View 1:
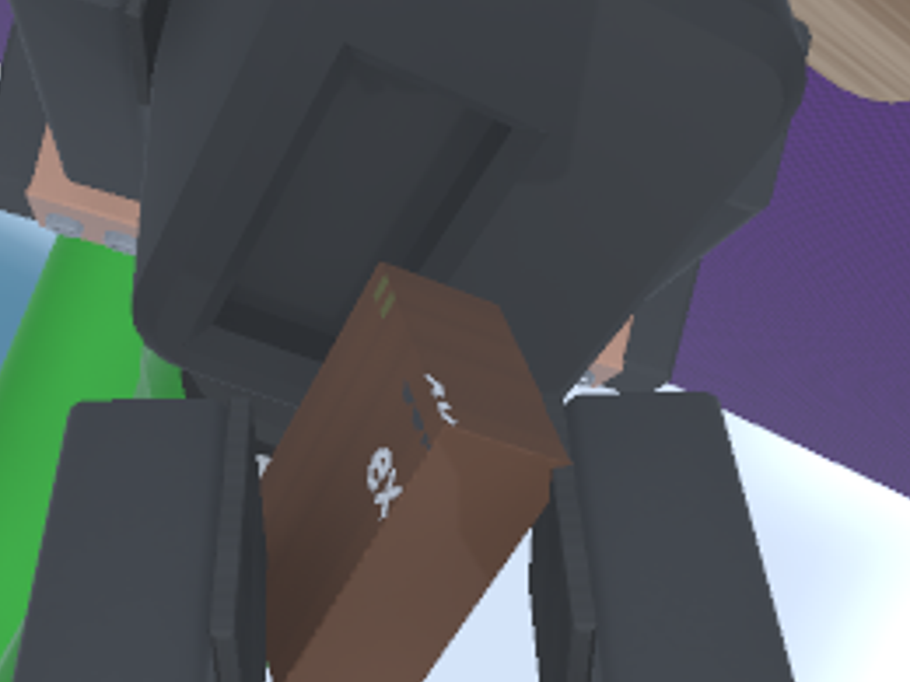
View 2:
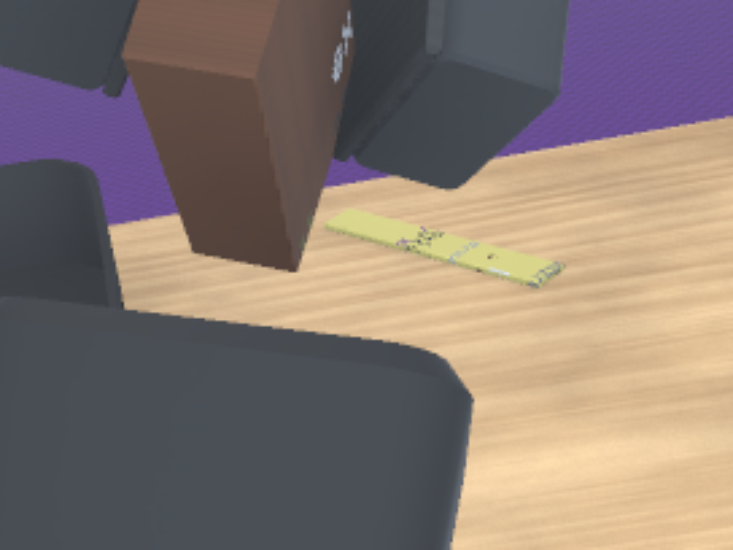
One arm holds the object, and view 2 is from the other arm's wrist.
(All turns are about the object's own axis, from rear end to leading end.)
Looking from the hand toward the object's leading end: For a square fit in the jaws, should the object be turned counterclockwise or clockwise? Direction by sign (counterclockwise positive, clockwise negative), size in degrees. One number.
+29
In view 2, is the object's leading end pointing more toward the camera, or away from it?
Toward
